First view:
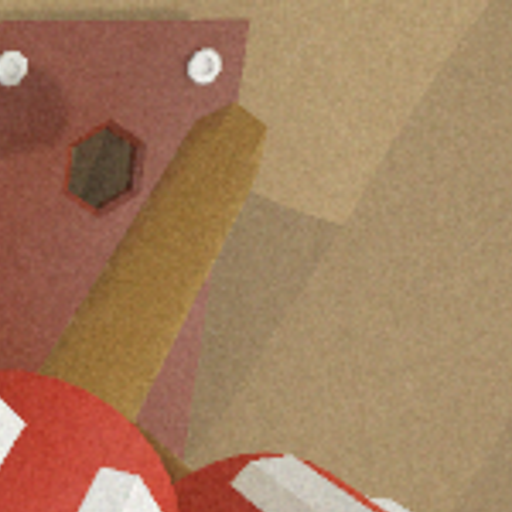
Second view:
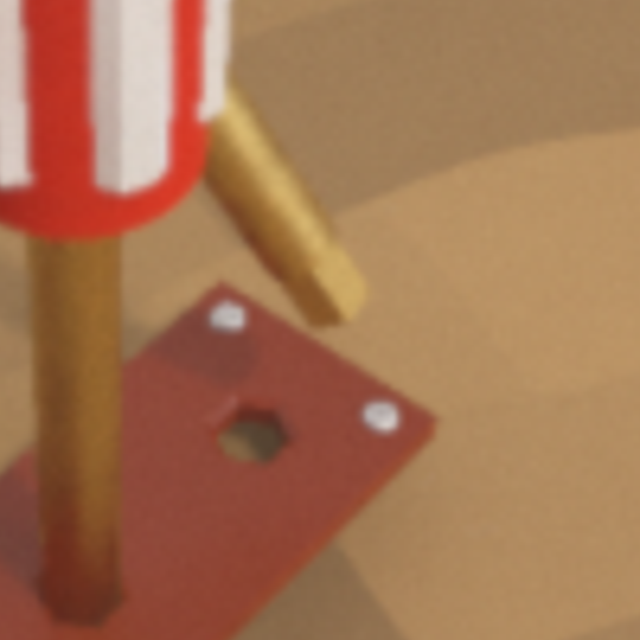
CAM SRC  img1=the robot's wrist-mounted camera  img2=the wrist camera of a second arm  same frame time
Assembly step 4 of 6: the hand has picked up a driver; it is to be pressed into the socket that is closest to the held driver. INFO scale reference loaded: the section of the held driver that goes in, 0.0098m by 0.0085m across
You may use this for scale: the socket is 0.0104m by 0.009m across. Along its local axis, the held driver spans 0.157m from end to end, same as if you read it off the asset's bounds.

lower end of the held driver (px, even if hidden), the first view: (228, 143)
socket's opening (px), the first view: (104, 169)
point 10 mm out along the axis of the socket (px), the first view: (122, 174)
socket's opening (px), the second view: (251, 429)
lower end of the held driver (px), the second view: (336, 303)
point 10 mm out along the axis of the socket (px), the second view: (255, 380)
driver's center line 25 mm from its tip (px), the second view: (241, 162)
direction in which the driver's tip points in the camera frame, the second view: [0.46, 0.55, 0.69]
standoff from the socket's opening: 27.0 mm
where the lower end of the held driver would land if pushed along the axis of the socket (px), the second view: (320, 441)
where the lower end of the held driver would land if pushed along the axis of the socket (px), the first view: (166, 134)

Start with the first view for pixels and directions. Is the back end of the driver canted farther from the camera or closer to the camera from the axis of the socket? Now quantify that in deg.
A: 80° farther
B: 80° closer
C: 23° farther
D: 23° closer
D

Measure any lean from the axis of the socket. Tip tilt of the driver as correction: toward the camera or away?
As correction, the tip should be tilted 23° toward the camera.

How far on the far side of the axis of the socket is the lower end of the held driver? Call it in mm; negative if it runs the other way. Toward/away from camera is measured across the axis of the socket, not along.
7.2

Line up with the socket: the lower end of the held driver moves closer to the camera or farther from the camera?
closer

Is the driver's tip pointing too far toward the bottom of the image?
No

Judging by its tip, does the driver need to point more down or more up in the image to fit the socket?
down

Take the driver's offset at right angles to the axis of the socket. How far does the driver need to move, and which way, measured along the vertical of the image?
5.6 mm toward the bottom
